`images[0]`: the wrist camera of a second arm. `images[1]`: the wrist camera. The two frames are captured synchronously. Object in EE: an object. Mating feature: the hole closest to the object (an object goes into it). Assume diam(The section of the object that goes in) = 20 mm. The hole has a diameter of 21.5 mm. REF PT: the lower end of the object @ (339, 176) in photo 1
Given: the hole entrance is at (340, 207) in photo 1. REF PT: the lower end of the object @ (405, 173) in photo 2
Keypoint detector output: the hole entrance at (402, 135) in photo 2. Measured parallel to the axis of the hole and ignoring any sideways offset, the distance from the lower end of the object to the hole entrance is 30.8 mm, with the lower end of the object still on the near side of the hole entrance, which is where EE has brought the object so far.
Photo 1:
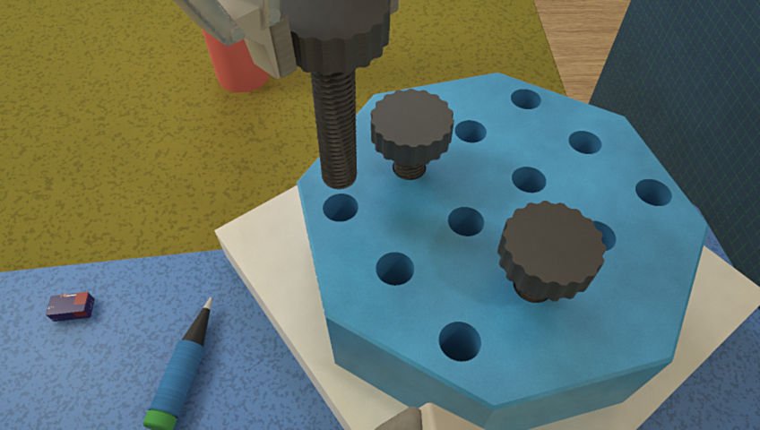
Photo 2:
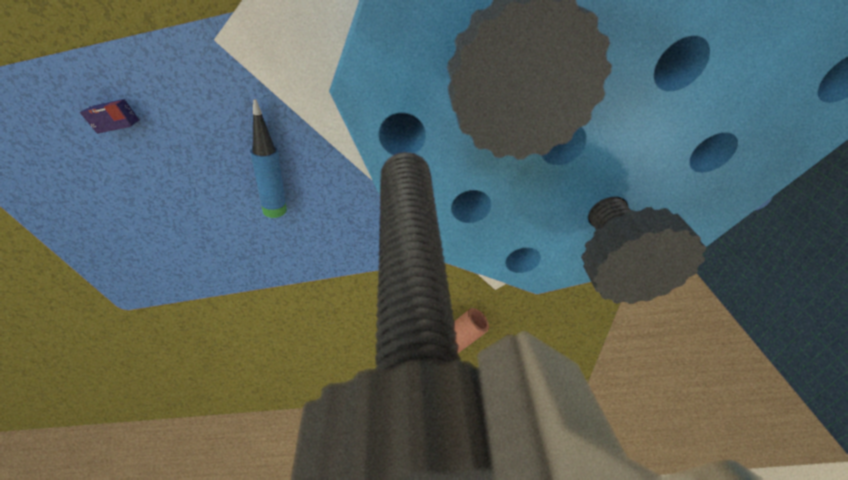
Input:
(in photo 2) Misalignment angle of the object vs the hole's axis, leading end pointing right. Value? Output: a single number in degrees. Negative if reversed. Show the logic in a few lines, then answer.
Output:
Leading end at (405, 173)
50 mm back along its center line: (411, 267)
If it were straight, that would be at (405, 262)
The difference has a component of 6.1 px right
At about 3.46 px/mm, that's 6.1 / 3.46 = 1.8 mm
Its back end leans asin(1.8 / 50) = 2° that way, so its leading end points left
=> -2
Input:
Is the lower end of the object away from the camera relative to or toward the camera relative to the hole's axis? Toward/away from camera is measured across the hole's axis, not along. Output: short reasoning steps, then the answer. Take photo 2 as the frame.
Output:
Photo 2: leading end at (405, 173), hole at (402, 135)
Photo 1: leading end at (339, 176), hole at (340, 207)
Let g be the gap along the axis, d the offset away from photo 2's camera, and s the offset to the right in photo 2
s ≈ 1.6 mm
In photo 2 it looks 14.2 mm out along the axis: 0.42 g + 0.91 d - 0.01 s = 14.2
In photo 1 it looks 17.3 mm out along the axis: 0.61 g - 0.77 d - 0.19 s = 17.3
Solving: g = 30.7 mm, d = 1.5 mm
=> Away
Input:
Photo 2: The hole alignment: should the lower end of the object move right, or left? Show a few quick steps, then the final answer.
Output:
Leading end at (405, 173), hole at (402, 135)
Gap along the axis ≈ 30.8 mm
Pushed straight in, it lands at (405, 138)
Its miss has a component of 3.5 px right
Scale that way ≈ 2.21 px/mm
Offset = 3.5 / 2.21 = 1.6 mm
=> Left
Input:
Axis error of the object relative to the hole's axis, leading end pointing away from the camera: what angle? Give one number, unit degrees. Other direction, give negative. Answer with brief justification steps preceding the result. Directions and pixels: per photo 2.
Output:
Leading end at (405, 173)
50 mm back along its center line: (411, 267)
If it were straight, that would be at (405, 262)
The difference has a component of 4.6 px away from the camera
At about 2.46 px/mm, that's 4.6 / 2.46 = 1.9 mm
Its back end leans asin(1.9 / 50) = 2° that way, so its leading end points toward the camera
=> -2
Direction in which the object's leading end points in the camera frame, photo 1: [-0.03, 0.56, 0.83]
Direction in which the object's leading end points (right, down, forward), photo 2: [-0.07, -0.68, 0.73]
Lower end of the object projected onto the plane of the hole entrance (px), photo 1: (342, 209)
